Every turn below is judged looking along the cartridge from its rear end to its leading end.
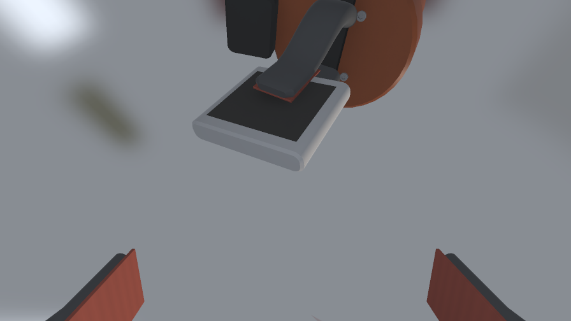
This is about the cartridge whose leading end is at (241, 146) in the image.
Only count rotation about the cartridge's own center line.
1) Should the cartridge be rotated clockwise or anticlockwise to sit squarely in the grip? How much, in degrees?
9 deg anticlockwise

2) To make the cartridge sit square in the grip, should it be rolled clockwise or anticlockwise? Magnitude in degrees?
9 deg anticlockwise

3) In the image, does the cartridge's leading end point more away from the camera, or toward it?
Toward
